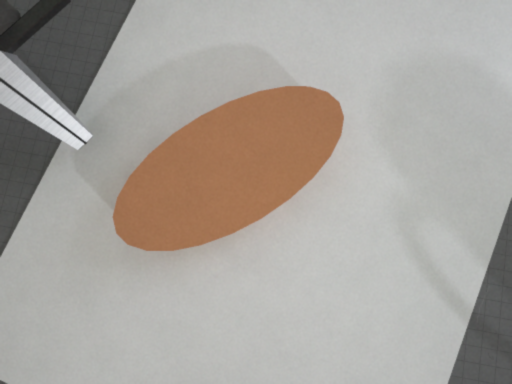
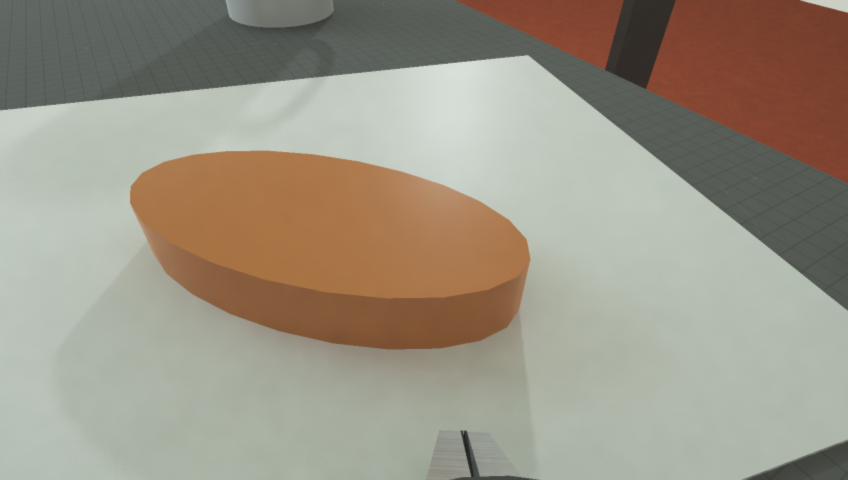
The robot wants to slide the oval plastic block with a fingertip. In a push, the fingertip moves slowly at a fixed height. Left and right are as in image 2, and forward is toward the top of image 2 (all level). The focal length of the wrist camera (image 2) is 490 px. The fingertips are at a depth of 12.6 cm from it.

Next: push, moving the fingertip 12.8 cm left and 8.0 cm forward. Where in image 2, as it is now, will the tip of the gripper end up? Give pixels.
(109, 236)

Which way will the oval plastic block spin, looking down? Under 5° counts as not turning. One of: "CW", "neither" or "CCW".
neither

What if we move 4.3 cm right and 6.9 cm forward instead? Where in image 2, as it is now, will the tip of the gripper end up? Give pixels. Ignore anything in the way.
(569, 262)

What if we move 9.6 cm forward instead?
(448, 215)
